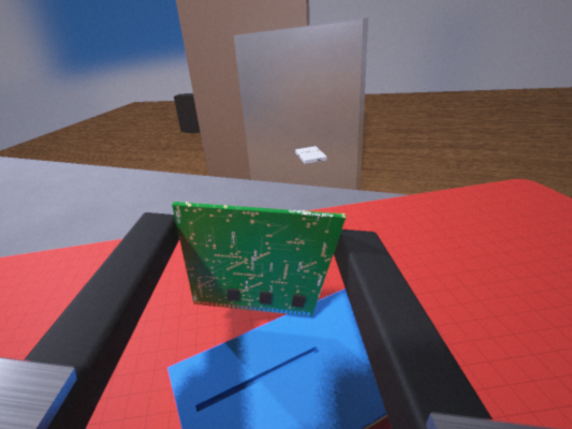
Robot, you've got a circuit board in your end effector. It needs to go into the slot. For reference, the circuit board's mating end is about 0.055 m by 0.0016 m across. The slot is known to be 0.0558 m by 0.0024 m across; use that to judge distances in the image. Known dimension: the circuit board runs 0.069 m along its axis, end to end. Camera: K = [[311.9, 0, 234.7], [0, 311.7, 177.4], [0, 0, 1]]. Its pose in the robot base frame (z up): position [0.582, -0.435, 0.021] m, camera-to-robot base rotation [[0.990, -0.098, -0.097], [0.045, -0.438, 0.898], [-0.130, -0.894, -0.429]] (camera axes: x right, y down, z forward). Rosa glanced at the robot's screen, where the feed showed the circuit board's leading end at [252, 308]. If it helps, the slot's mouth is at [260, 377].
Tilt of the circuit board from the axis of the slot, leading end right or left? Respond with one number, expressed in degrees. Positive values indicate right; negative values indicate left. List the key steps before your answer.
Leading end at [252, 308]
50 mm back along its center line: [255, 244]
If it were straight, that would be at [255, 244]
The difference has a component of 0.0 px left
At about 2.8 px/mm, that's 0.0 / 2.8 = 0.0 mm
Its rear end leans asin(0.0 / 50) = 0° that way
Answer: 0

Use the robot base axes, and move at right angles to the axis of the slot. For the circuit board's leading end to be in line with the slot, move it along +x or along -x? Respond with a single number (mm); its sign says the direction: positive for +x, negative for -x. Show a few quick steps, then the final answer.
Move right ≈ 6.0 mm, along [0.98, -0.09, -0.15]
Move farther from the camera ≈ -25.7 mm, along [0.13, 0.96, 0.26]
x: 6.0 × 0.98 + -25.7 × 0.13 = 2.5 mm
Answer: 2.5

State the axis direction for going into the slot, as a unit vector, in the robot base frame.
[-0.12, 0.28, -0.95]

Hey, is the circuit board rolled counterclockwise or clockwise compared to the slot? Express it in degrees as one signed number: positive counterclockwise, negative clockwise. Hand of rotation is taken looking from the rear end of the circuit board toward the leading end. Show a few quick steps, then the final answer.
Across its leading end, its midline runs from [195, 303] to [310, 314]
Matched to the slot, that would run from [197, 332] to [301, 287]
So it's rolled about 29° clockwise
Answer: -29

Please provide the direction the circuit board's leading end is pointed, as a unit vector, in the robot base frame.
[-0.12, 0.28, -0.95]

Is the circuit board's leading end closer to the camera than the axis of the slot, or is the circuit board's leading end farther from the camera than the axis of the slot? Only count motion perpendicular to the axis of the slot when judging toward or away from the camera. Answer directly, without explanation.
farther

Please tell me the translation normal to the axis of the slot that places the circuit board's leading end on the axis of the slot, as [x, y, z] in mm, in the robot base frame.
[2.7, -25.1, -7.7]

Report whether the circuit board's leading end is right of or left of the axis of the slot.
left

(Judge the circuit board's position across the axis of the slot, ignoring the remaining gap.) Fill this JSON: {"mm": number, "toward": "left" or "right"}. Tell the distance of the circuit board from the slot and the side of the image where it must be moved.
{"mm": 6.0, "toward": "right"}
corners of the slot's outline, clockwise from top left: [195, 405], [315, 346], [319, 351], [197, 412]
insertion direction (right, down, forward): [0.01, 0.74, 0.67]
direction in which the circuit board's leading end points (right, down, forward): [0.01, 0.74, 0.67]
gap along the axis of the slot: 5.6 mm
